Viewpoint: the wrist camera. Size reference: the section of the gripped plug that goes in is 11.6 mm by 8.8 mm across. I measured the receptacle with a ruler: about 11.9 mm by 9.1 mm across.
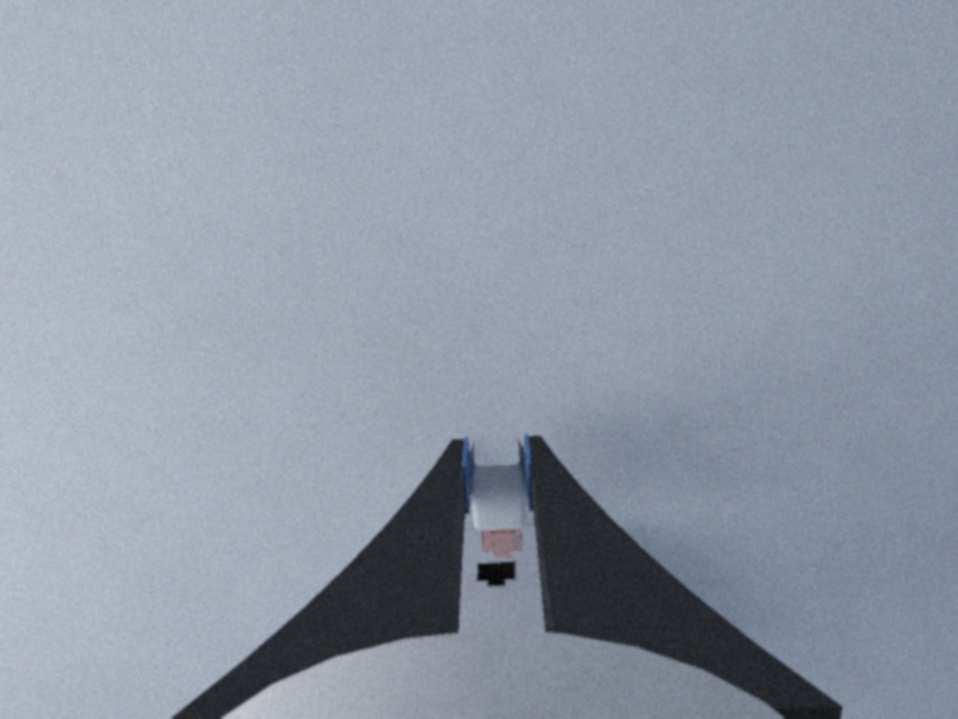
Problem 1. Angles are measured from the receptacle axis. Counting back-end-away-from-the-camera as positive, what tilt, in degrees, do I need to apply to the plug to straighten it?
6 degrees

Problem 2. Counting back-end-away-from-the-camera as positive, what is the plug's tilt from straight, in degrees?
-6 degrees

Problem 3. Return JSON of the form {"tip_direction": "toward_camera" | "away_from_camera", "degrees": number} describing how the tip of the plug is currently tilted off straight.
{"tip_direction": "away_from_camera", "degrees": 6}

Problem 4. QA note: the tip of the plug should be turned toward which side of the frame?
Right

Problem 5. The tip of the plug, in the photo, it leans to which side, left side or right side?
left

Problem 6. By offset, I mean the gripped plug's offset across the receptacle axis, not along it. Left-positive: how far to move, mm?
3.3 mm

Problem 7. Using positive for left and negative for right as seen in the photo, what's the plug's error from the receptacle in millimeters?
-3.3 mm

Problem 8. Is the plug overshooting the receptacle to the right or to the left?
right
